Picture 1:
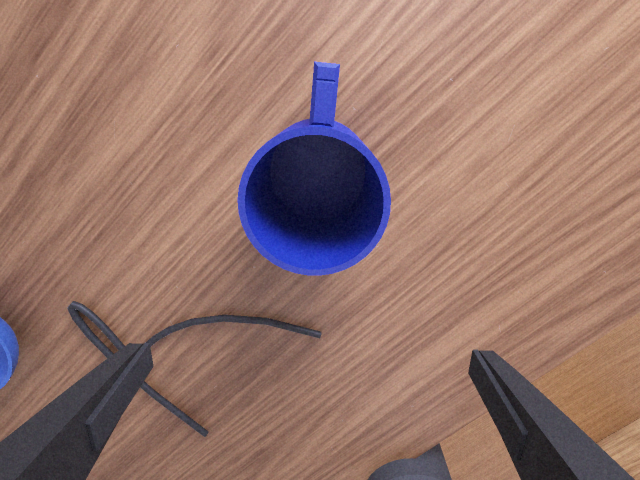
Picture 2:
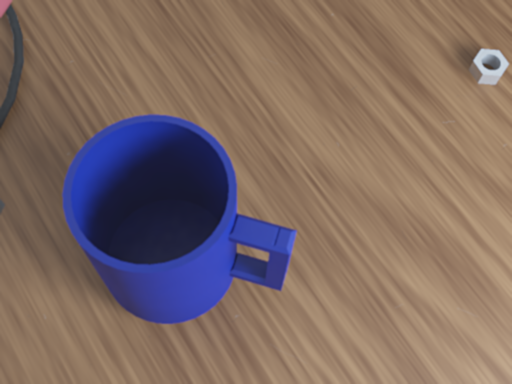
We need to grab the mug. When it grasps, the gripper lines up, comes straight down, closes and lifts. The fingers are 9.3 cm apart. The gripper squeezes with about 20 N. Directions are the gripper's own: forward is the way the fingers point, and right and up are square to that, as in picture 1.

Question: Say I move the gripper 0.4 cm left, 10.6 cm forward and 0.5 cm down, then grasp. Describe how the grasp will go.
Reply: It slips out of the fingers as they lift.

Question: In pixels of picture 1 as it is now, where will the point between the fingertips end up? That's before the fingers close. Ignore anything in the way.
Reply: (309, 243)

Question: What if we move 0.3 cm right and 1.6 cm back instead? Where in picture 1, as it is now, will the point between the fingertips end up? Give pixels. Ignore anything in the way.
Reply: (321, 397)

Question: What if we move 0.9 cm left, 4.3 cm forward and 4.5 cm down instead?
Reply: (293, 378)

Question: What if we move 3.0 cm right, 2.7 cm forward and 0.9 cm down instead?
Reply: (393, 331)

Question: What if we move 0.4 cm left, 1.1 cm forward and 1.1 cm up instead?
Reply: (297, 304)
